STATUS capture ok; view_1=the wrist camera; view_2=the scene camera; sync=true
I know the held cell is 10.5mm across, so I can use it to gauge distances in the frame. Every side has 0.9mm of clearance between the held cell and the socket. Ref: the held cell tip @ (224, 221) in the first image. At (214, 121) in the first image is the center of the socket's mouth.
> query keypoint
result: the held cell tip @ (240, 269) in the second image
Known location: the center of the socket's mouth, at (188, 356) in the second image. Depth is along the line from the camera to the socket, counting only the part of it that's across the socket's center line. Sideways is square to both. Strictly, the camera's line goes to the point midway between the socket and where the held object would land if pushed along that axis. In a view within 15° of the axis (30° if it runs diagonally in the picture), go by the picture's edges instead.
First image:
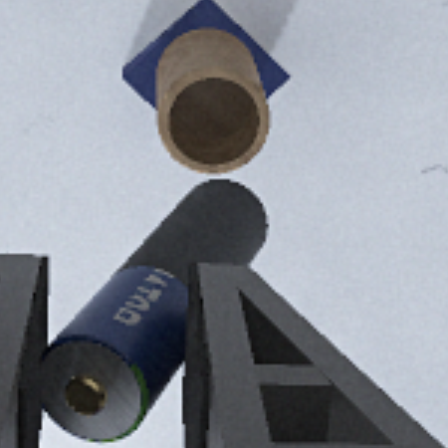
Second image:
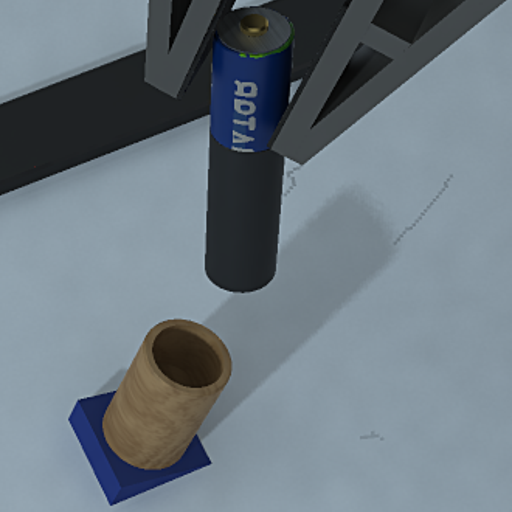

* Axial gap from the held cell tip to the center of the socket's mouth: 27.7 mm
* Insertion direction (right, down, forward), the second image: [-0.25, 0.53, 0.81]
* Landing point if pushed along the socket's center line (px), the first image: (213, 147)
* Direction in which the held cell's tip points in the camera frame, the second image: [0.04, 0.64, 0.76]
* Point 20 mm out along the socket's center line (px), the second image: (230, 283)
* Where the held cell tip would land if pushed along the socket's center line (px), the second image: (180, 372)
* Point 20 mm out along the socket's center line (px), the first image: (222, 169)
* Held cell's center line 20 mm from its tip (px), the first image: (172, 287)
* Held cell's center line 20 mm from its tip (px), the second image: (246, 168)
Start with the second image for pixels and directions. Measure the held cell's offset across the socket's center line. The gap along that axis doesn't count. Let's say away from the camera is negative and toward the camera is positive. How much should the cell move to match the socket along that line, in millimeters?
-3.6 mm
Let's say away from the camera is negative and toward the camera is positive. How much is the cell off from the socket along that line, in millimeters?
+3.6 mm
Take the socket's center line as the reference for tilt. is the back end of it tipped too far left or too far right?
left
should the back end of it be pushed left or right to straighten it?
right
